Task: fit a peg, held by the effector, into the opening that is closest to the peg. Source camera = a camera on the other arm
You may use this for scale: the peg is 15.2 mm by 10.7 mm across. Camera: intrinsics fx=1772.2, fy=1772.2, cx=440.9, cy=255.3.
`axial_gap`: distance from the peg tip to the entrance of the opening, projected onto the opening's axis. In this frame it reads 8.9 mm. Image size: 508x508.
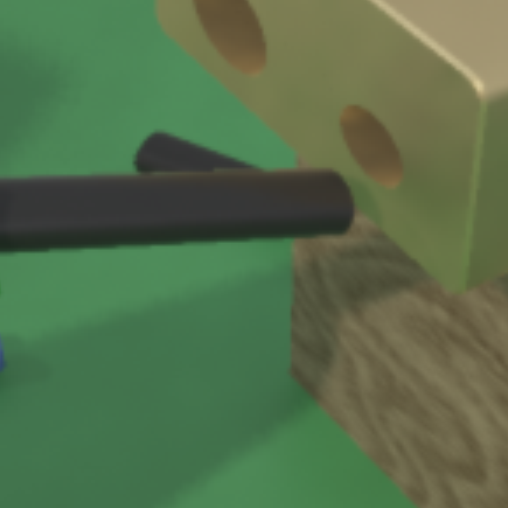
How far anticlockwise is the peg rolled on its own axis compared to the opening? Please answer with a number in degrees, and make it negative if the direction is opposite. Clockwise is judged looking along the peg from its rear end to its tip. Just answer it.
18

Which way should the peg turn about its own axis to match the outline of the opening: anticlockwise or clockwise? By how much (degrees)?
Clockwise, 18°

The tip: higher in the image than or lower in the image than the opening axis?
Lower

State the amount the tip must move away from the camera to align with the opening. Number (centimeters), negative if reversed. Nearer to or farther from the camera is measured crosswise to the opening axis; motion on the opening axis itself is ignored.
-0.25

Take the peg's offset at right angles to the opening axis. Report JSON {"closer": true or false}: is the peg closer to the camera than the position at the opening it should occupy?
{"closer": false}
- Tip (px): (334, 201)
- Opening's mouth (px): (371, 145)
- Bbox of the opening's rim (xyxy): [340, 104, 402, 187]
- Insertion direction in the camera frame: [0.79, -0.36, 0.50]
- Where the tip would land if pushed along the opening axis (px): (378, 183)
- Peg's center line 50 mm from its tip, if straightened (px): (59, 317)
